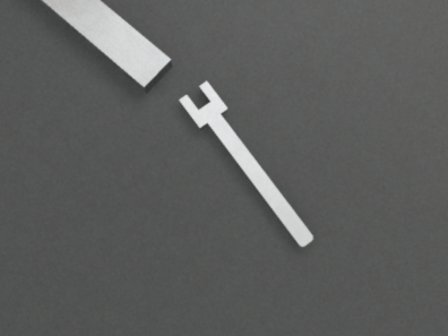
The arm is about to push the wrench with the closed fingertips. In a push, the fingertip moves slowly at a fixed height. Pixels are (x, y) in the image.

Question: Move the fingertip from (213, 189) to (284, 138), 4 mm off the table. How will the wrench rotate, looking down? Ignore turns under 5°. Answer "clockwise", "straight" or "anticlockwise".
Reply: anticlockwise
